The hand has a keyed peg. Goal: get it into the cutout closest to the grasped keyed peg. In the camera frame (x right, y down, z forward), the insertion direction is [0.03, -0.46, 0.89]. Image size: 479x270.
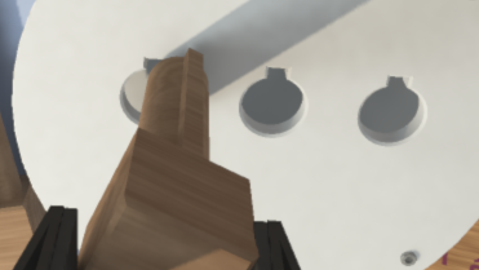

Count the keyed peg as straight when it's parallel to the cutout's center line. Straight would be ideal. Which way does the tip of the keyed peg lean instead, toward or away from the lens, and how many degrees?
Away from the lens, 5°
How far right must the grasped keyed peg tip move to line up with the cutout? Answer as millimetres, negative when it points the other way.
-6.3
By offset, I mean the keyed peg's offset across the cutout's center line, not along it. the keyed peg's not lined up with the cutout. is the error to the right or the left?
to the right
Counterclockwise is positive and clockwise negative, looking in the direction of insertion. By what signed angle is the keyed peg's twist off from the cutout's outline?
-23°
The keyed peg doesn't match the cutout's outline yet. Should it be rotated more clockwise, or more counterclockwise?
It should be rotated more counterclockwise.
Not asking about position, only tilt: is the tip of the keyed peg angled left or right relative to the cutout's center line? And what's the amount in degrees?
right, 1°
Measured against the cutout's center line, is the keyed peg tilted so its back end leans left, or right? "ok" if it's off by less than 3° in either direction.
ok
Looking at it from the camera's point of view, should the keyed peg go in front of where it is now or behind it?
behind
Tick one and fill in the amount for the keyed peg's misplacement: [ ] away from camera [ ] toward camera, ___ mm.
Toward camera, 6.3 mm
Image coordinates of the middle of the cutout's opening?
(154, 98)
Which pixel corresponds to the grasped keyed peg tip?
(177, 86)
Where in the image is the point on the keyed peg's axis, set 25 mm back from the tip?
(174, 118)
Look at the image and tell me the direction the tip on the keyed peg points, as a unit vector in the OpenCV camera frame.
[0.03, -0.37, 0.93]
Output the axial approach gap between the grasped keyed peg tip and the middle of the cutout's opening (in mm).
3.5 mm
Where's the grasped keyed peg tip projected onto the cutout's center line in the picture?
(153, 103)
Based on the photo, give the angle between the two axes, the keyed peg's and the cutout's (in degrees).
5°
